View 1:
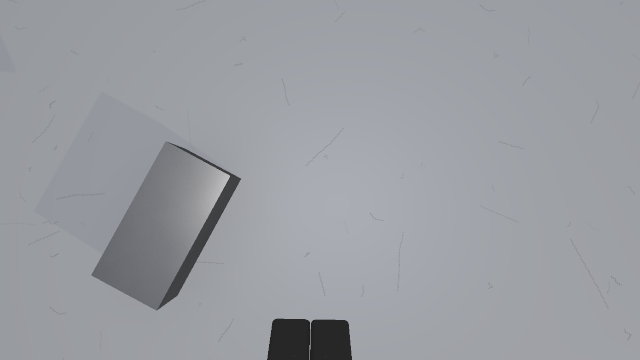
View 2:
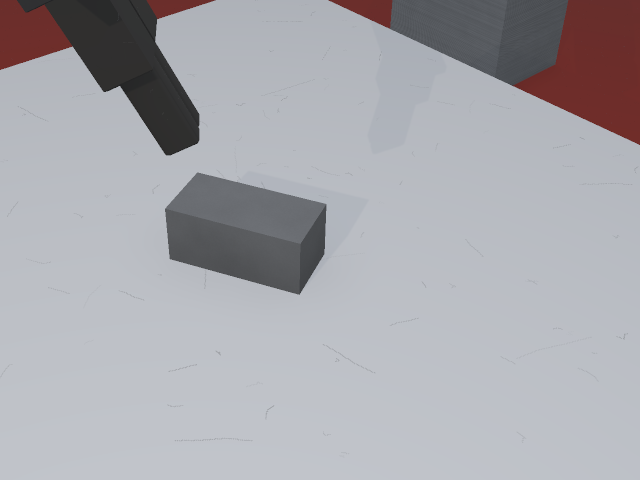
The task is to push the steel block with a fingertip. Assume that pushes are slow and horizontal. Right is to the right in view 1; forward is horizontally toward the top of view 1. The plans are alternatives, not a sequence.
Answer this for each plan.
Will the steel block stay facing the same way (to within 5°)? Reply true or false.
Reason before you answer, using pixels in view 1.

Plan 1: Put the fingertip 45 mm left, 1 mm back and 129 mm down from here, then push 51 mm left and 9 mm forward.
Center of mass: [171, 223]
Path: [238, 273] to [156, 258]
Looking along the push, its line passes 24 mm left of the center of mass.
Pushing on the left turns it clockwise.
Answer: false

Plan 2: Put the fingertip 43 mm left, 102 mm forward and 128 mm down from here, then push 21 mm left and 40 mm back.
Center of mass: [171, 223]
Path: [242, 108] to [207, 172]
Looking along the push, its line passes 2 mm left of the center of mass.
That leaves almost no lever to turn it.
Answer: true
